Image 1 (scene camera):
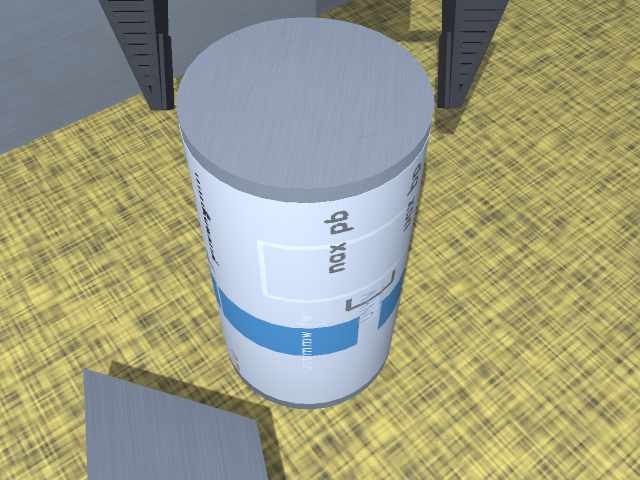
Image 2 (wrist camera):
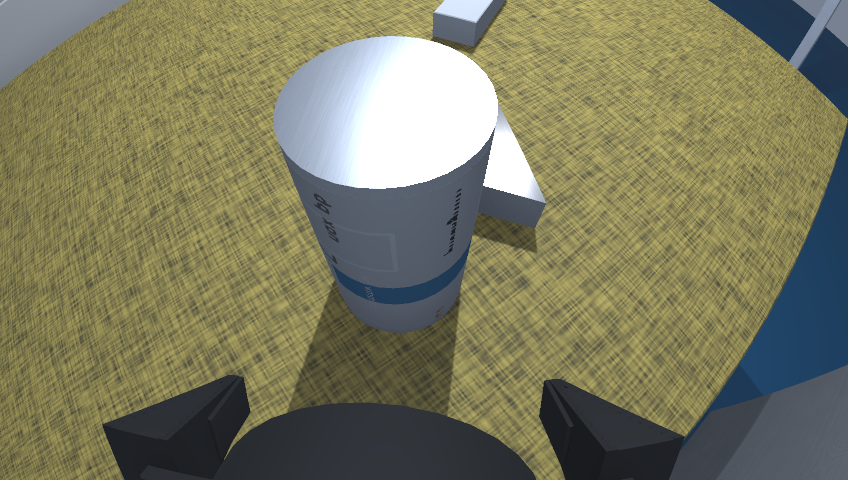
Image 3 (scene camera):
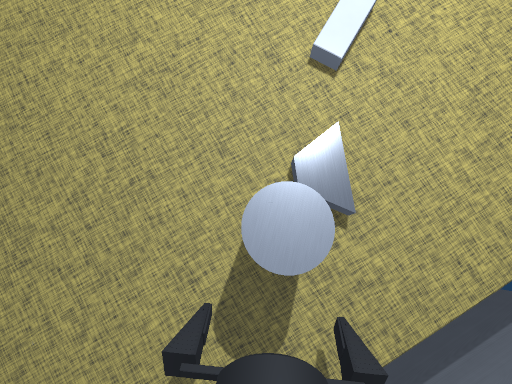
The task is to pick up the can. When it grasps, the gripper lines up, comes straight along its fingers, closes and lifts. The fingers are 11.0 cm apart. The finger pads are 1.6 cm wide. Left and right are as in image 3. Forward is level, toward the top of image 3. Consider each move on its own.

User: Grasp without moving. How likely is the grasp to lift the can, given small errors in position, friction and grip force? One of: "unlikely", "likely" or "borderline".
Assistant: unlikely

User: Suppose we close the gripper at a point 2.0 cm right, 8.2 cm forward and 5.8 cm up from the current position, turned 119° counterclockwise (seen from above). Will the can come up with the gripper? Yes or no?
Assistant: Yes

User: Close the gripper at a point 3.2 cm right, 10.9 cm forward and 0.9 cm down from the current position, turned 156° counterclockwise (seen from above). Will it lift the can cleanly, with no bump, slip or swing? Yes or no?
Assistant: No

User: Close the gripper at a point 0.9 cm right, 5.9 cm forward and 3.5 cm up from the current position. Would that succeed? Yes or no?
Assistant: Yes

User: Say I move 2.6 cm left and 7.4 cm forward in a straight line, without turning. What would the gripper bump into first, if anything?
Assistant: The can

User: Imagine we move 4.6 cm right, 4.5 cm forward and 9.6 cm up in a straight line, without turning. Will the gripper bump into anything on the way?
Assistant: No

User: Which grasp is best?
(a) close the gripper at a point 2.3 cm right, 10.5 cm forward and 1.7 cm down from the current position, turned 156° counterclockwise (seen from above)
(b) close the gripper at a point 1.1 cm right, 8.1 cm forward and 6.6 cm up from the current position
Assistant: (b)

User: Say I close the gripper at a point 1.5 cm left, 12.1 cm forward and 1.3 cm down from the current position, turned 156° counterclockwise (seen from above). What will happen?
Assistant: A finger hits the can on the way in.

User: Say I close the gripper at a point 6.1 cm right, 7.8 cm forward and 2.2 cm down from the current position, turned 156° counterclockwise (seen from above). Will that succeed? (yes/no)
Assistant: no

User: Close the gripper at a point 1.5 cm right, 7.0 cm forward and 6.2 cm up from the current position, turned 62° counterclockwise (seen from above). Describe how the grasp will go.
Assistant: It's held firmly, and lifts cleanly.

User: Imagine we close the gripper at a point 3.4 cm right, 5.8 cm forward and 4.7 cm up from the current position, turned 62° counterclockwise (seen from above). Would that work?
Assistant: No

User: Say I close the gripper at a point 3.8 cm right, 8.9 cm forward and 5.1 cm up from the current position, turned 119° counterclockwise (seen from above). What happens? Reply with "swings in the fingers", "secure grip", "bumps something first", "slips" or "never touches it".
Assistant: slips

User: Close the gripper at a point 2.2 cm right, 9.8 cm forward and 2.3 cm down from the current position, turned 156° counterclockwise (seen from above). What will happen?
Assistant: It slips out as the fingers close.

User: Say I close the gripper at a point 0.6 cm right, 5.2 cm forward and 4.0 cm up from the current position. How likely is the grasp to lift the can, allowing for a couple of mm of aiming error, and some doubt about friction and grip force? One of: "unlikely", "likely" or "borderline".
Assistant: borderline
